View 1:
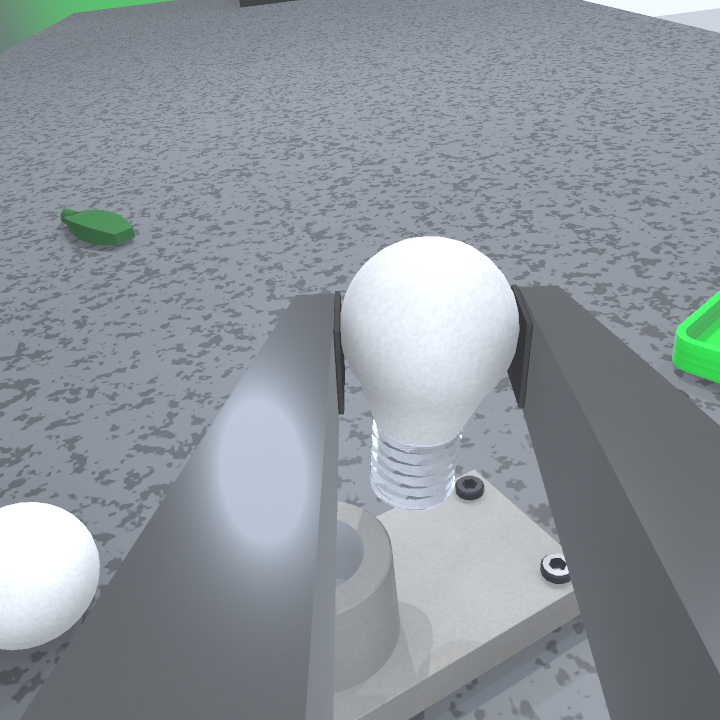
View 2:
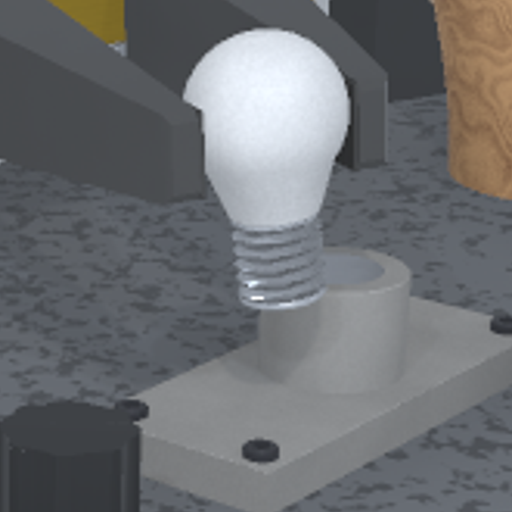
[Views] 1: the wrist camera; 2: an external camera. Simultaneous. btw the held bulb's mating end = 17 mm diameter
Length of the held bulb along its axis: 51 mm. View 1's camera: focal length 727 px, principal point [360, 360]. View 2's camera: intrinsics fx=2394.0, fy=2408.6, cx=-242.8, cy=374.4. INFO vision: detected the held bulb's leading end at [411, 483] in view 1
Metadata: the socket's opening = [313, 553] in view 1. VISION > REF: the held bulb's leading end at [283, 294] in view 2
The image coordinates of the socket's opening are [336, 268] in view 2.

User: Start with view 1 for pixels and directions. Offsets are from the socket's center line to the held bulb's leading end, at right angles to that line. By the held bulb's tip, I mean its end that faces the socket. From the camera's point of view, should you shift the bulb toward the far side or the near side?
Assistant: The near side
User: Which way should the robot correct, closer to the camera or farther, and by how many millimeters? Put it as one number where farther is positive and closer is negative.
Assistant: -13.2 mm
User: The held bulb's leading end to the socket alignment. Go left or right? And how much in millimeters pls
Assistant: 20.1 mm left
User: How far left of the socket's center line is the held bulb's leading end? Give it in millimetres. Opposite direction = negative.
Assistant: -20.1
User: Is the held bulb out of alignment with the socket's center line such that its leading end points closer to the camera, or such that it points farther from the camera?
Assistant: Farther
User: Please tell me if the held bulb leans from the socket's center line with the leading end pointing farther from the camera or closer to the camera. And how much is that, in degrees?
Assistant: 2° farther
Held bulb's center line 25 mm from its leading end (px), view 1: [422, 379]
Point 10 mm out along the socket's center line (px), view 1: [306, 513]
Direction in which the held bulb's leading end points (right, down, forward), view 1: [-0.04, 0.84, 0.55]
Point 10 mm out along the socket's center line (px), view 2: [339, 220]
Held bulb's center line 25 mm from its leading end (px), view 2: [270, 169]
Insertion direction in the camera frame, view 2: [0.03, 0.93, 0.36]
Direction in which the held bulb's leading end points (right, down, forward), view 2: [0.18, 0.91, 0.37]
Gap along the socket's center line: 1.9 mm
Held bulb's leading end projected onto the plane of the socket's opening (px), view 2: [282, 304]
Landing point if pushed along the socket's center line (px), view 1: [411, 490]
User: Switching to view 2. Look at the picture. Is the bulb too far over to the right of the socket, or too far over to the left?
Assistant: left
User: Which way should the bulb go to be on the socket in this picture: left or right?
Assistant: right
